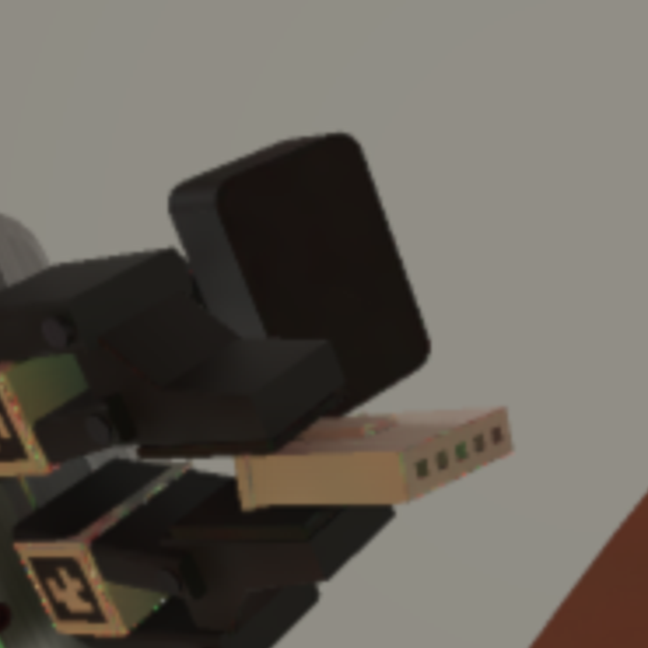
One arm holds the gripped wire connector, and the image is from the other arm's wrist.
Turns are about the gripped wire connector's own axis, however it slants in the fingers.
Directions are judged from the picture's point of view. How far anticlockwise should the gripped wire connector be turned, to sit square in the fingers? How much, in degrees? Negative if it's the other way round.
+15

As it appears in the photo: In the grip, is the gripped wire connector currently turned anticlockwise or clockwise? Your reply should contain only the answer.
clockwise

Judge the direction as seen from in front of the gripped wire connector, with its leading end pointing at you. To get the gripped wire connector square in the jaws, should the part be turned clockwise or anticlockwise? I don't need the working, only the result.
anticlockwise

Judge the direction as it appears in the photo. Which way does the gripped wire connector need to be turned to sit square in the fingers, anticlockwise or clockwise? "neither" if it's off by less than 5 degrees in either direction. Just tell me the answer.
anticlockwise
